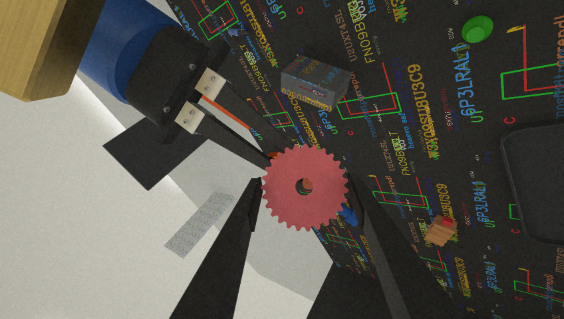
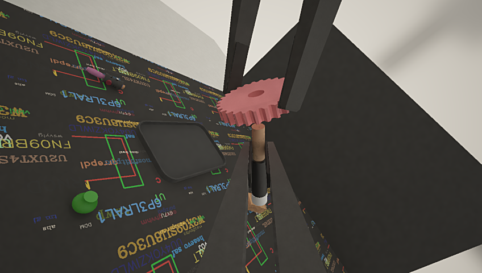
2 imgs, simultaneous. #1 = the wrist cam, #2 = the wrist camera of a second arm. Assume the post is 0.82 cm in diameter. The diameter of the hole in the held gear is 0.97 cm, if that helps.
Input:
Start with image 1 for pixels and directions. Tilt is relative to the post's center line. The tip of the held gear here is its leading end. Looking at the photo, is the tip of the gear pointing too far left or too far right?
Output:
It's pointing too far left.
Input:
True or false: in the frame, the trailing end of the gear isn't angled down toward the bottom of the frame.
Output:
True
